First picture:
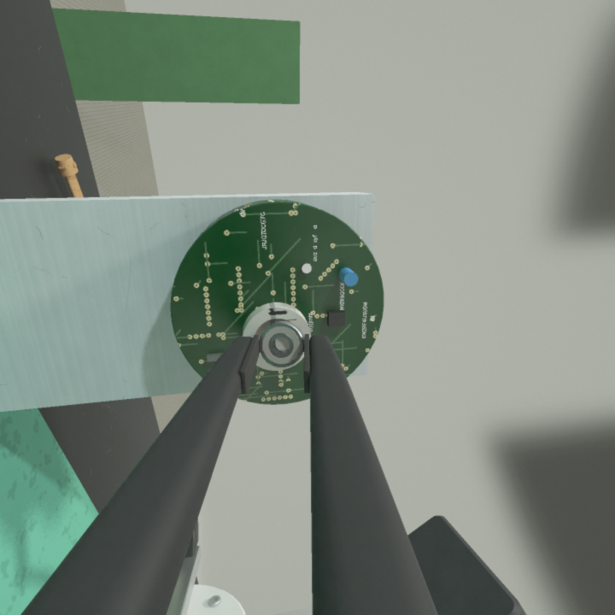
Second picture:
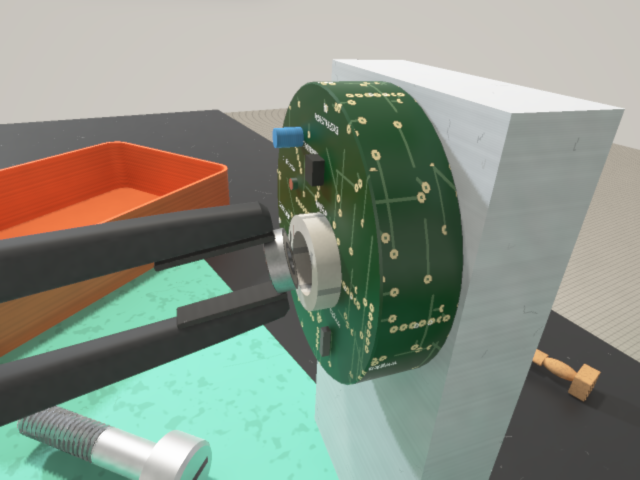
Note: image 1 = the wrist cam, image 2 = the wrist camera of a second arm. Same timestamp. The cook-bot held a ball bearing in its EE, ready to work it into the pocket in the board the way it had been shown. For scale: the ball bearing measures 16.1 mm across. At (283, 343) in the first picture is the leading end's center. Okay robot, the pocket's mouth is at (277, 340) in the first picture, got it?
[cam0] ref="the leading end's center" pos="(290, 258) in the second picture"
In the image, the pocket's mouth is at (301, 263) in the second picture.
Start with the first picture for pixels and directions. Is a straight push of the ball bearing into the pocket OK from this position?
No. Swing the ball bearing's rear end 12° to the right and 18° further from the camera, pivoting on its leading end. Shift the ball bearing 1.9 mm to the left. Then guide it straight in.
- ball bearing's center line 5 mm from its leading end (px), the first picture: (281, 345)
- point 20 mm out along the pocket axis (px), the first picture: (283, 365)
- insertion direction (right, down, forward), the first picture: [-0.17, -0.32, 0.93]
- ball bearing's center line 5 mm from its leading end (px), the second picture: (271, 262)
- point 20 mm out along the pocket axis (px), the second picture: (224, 274)
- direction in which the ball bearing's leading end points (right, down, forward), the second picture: [0.97, -0.23, -0.05]
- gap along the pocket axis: 3.1 mm
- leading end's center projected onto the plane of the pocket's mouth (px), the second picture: (301, 256)
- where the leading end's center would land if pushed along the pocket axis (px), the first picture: (282, 339)
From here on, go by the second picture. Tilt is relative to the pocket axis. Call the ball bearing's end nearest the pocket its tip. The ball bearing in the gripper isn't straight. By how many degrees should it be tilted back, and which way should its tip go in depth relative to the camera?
21°, tip away from the camera
